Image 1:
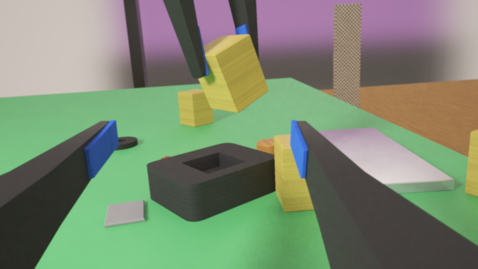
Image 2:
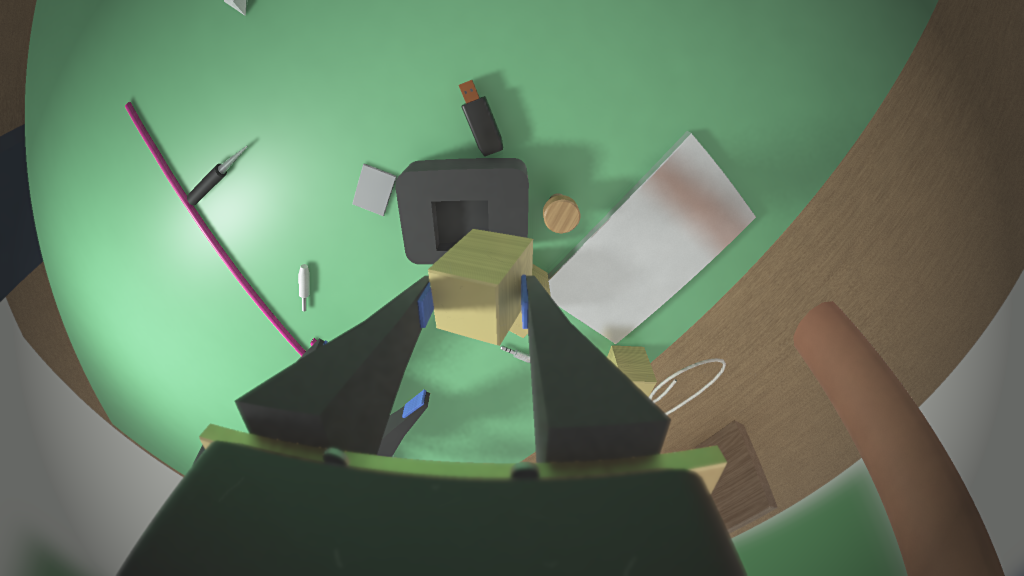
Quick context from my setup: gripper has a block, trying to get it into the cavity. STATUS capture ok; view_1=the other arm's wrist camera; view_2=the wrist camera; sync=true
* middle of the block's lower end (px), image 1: [239, 100]
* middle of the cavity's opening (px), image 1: [213, 162]
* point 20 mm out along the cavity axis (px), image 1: [211, 134]
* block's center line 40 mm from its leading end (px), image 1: [219, 48]
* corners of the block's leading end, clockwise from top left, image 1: [212, 108], [241, 89], [267, 91], [238, 113]
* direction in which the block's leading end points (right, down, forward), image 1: [0.34, 0.83, 0.44]
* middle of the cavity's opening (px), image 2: [460, 226]
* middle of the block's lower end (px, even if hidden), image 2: [503, 261]
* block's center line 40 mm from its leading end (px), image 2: [466, 305]
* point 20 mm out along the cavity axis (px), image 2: [456, 242]
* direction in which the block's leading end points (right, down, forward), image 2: [0.36, -0.52, 0.77]
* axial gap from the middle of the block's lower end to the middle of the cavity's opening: 40.1 mm
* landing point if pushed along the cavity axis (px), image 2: [504, 227]
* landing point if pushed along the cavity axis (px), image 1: [242, 153]
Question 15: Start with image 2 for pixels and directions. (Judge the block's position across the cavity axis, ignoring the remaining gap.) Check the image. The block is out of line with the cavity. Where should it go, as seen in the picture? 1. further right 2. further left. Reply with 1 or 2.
2
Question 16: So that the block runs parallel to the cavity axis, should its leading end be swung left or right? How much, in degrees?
left, 21°
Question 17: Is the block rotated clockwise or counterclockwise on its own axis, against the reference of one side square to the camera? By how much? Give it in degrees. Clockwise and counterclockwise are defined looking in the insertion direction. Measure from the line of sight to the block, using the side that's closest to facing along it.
counterclockwise, 34°
